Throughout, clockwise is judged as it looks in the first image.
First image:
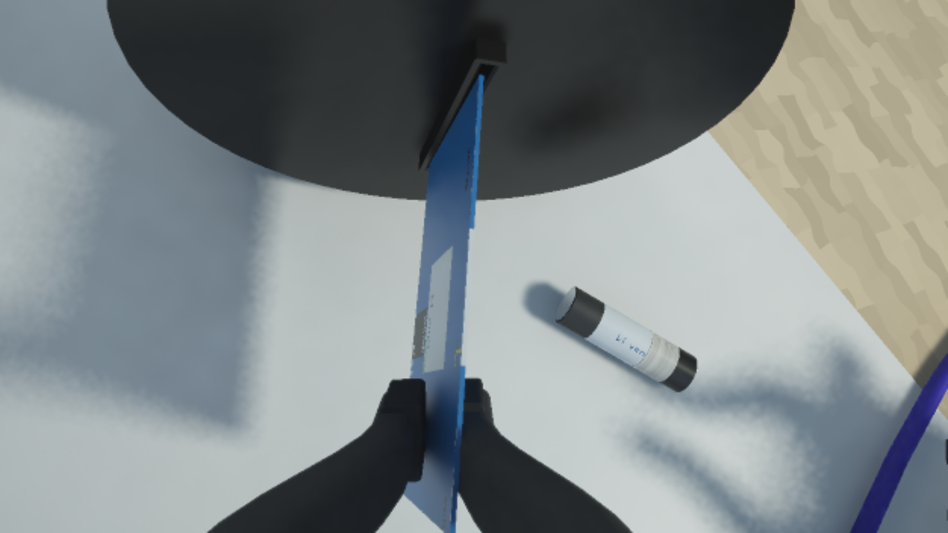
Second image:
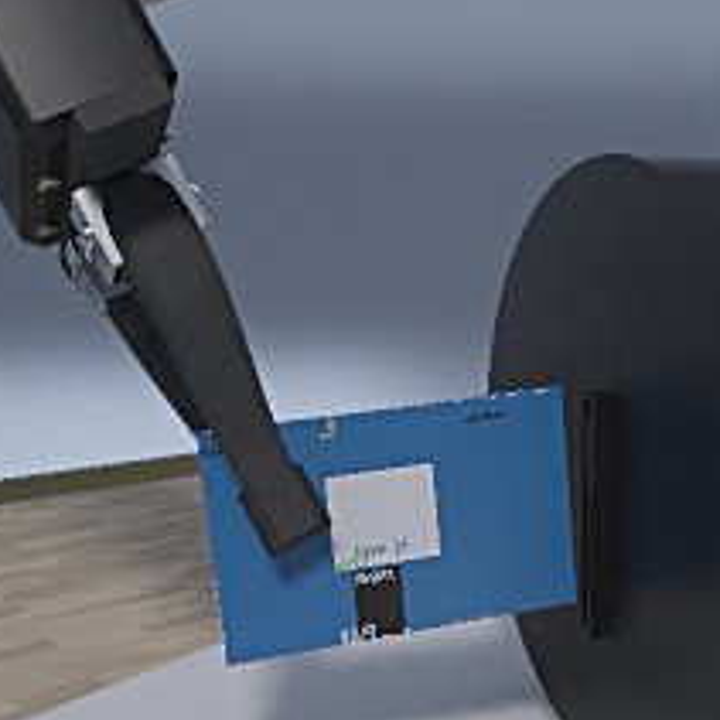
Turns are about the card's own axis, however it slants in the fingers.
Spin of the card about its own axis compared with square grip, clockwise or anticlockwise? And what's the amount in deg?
clockwise, 14°
